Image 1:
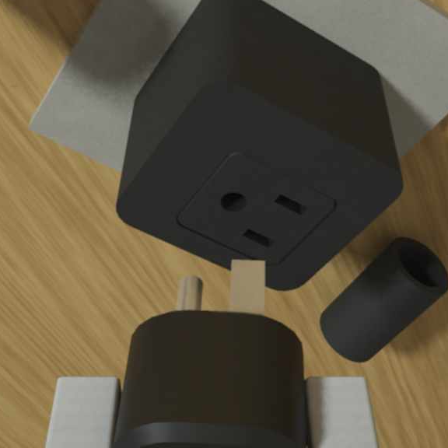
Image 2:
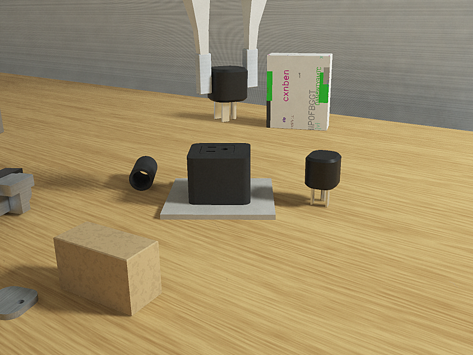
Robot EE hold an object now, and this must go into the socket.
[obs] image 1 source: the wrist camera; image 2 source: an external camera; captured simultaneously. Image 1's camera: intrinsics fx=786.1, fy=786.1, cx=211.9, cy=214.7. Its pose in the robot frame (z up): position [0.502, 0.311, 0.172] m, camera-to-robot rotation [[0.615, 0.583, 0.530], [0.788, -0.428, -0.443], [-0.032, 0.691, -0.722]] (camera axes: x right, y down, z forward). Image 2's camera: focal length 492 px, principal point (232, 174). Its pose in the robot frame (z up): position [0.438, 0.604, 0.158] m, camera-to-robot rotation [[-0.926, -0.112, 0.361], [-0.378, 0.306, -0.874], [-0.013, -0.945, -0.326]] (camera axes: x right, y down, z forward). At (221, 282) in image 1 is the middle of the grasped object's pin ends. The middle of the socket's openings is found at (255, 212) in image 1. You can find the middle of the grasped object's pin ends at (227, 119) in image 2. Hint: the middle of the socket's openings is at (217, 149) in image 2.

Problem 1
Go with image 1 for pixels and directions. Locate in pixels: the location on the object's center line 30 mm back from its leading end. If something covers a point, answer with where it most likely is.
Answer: (212, 414)
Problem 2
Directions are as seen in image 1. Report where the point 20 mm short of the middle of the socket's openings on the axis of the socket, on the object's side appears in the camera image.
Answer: (256, 279)
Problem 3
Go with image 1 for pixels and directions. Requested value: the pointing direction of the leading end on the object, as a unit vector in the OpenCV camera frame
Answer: [0.06, -0.68, 0.73]
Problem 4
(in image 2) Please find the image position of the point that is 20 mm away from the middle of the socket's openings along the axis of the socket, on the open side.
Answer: (216, 125)
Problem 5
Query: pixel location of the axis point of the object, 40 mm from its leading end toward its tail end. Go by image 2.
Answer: (227, 70)
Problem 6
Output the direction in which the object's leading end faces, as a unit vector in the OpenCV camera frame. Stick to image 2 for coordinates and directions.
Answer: [-0.02, 0.94, 0.33]
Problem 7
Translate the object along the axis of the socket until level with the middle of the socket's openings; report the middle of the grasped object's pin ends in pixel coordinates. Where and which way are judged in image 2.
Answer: (227, 149)
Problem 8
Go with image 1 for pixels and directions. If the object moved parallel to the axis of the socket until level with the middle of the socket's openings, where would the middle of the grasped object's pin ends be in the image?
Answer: (223, 196)
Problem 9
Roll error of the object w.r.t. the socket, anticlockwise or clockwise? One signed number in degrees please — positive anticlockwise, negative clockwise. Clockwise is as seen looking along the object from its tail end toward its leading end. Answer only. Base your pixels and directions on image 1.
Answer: 31.9
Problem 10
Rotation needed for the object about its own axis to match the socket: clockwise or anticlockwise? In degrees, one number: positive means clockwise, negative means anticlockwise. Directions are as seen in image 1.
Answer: 31.9
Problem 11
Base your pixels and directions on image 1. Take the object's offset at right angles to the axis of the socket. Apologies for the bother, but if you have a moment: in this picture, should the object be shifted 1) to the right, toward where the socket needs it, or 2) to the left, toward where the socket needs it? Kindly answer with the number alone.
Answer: 1
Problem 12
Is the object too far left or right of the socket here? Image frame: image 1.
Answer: left
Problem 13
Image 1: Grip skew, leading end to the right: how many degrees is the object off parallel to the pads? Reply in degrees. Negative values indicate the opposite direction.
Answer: 3.2
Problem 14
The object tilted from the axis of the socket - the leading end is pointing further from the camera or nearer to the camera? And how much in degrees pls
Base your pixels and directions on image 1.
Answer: further, 0.9°
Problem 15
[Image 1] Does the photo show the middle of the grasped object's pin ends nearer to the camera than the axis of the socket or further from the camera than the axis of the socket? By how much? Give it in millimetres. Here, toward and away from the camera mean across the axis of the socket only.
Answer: nearer, 4.7 mm
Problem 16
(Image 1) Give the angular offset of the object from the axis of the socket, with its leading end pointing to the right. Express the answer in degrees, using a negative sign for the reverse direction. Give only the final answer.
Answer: 1.4
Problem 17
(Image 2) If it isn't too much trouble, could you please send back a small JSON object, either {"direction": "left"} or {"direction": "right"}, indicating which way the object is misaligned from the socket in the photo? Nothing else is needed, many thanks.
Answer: {"direction": "right"}
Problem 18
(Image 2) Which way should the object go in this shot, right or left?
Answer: It should go left.
